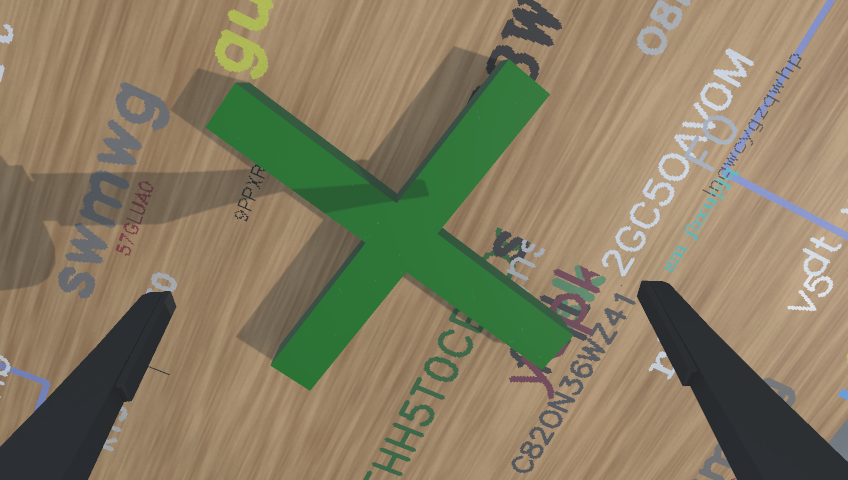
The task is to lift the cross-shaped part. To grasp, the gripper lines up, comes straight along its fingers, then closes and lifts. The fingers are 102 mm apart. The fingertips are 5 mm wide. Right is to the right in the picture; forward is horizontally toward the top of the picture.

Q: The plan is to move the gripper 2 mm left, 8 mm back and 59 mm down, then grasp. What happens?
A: It's held firmly, and lifts cleanly.

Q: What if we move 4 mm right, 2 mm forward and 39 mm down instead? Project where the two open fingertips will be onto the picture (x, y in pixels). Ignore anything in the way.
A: (241, 237) and (596, 230)

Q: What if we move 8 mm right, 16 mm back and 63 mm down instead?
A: (280, 270) and (582, 264)

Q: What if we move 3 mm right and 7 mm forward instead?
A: (182, 269) and (653, 259)

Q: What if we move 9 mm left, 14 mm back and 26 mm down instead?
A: (185, 311) and (561, 302)
